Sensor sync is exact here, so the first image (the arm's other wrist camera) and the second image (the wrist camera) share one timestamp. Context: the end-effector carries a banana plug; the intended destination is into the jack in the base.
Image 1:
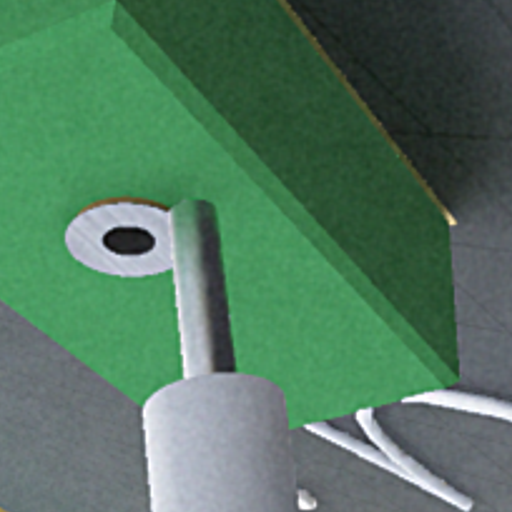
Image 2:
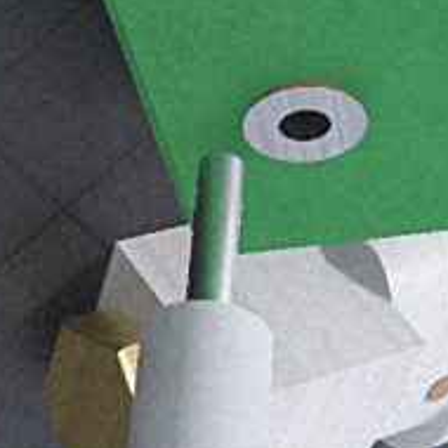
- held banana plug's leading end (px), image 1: [192, 207]
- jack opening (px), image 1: [128, 240]
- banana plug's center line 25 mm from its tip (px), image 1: [224, 490]
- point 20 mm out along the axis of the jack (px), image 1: [122, 453]
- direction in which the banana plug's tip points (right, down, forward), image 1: [-0.11, -0.92, 0.38]
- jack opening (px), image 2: [305, 125]
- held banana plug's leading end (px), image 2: [221, 161]
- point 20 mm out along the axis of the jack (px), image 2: [314, 333]
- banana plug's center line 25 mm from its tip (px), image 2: [200, 411]
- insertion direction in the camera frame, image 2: [-0.01, -0.91, 0.41]
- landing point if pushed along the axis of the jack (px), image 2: [221, 153]
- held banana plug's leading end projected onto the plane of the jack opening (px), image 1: [192, 198]

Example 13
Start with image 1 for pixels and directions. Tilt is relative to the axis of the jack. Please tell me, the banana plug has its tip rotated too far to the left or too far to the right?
Too far to the left.

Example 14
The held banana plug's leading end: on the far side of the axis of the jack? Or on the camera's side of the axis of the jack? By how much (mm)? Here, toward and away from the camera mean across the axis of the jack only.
camera's side, 6.2 mm

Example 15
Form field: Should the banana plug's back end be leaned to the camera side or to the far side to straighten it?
The back end should be leaned 2° to the camera side.

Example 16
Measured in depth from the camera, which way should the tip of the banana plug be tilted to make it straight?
Away from the camera

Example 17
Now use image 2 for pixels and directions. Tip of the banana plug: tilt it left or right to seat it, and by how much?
Left by 5°
